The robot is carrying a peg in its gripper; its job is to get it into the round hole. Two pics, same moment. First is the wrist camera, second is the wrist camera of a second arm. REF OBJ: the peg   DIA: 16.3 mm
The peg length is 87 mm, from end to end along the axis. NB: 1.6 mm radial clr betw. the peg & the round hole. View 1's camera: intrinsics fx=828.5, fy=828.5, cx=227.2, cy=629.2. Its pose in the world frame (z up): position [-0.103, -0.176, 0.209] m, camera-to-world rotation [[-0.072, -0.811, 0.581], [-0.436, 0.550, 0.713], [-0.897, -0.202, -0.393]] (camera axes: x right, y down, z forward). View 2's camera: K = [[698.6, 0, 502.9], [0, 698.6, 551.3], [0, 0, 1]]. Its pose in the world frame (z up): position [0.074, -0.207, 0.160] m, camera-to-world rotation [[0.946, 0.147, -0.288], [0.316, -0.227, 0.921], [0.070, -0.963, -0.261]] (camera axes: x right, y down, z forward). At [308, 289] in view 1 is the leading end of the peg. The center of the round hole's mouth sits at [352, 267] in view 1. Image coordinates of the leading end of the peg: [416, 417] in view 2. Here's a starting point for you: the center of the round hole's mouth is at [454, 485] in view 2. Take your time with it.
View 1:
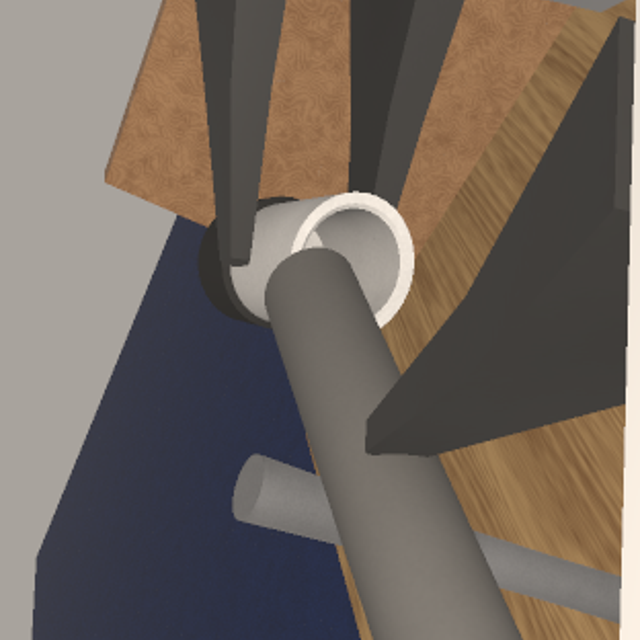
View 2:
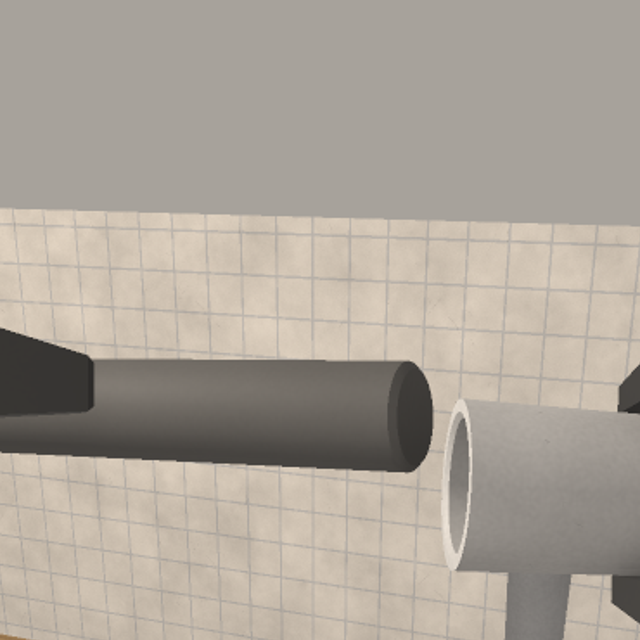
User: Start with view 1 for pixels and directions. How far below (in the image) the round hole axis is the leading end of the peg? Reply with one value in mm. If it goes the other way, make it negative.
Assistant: 4.1

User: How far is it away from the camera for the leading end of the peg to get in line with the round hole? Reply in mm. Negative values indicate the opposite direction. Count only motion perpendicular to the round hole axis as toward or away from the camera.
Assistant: 10.2

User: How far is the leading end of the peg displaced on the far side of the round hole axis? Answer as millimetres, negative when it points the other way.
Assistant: -10.2

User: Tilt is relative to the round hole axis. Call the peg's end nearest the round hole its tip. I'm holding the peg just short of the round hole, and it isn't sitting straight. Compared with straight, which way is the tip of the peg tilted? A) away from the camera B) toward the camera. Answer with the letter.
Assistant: A

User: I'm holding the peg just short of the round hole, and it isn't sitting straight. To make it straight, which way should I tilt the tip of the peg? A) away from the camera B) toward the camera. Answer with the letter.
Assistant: B

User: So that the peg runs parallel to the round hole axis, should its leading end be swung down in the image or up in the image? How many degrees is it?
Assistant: down, 28.3°

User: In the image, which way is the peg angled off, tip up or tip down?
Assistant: Tip up

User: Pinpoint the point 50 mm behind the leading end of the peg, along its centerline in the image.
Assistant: [384, 483]

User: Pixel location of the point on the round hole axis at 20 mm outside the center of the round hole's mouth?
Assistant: [401, 270]

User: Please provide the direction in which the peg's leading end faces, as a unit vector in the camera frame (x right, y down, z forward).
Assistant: [-0.15, -0.79, 0.60]

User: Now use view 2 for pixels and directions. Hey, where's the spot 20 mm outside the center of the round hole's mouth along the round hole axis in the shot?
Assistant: [310, 477]

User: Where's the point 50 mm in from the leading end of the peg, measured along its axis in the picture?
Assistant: [134, 409]

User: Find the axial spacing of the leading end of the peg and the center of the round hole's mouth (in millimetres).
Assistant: 5.4 mm

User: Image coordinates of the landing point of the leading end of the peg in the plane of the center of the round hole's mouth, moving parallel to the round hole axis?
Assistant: [452, 420]

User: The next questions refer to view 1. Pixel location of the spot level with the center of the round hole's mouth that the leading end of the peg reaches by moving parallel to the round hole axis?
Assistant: [298, 288]

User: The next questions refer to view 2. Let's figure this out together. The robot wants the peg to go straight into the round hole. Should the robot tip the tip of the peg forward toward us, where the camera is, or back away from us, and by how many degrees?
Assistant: Back away from us, 28.4 degrees.
